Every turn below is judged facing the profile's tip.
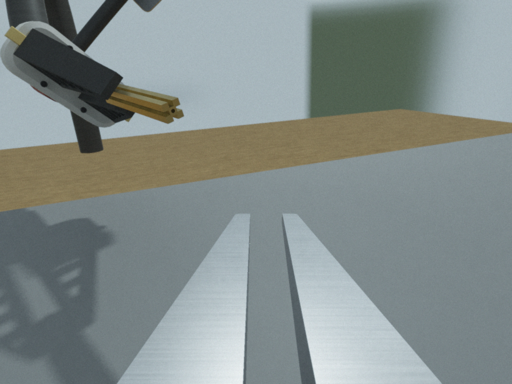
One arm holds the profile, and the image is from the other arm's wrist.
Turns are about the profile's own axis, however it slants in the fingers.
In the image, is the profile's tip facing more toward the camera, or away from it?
Toward

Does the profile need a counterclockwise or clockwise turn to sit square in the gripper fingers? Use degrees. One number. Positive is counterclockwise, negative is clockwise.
31
